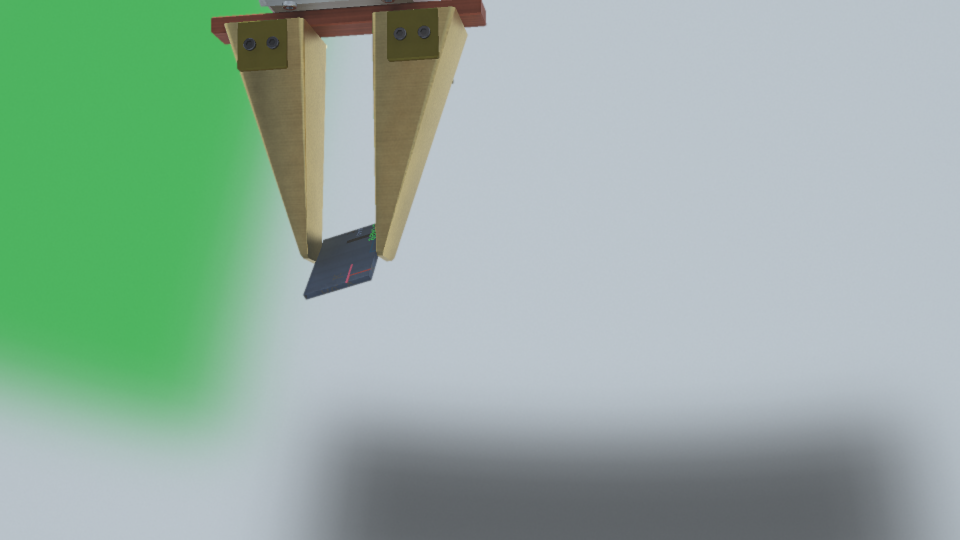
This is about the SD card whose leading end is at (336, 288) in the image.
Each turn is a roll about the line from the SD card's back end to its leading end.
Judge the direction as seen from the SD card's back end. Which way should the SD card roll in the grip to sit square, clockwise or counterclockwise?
Counterclockwise
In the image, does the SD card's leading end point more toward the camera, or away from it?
Toward
